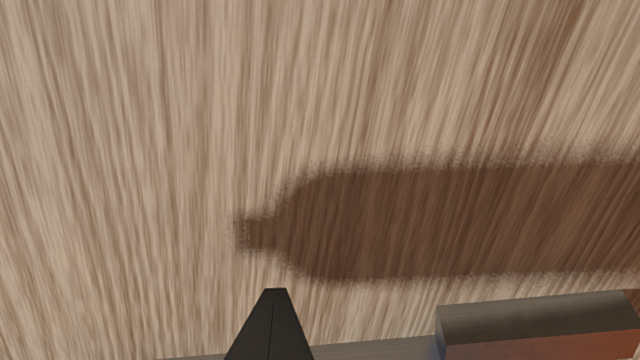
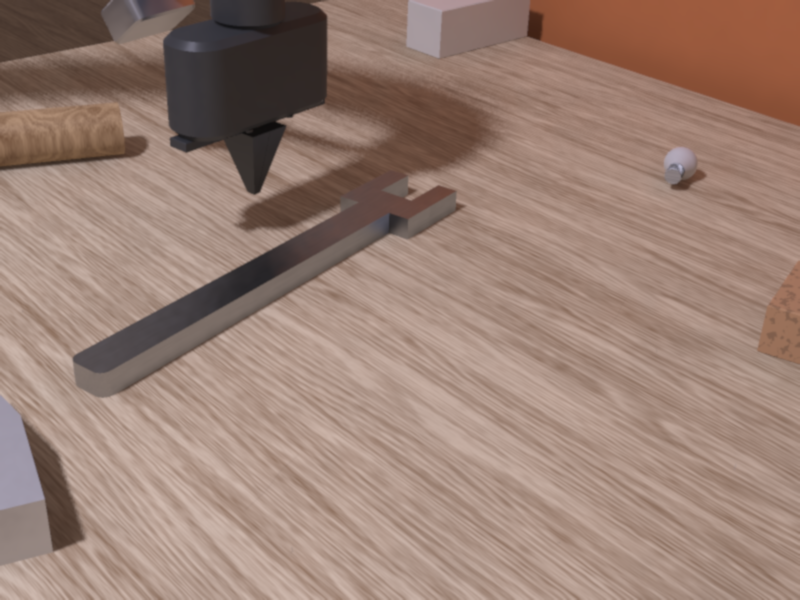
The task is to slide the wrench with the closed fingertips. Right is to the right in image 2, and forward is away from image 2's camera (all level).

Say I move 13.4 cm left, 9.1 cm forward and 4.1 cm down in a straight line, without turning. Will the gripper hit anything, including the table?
Yes.
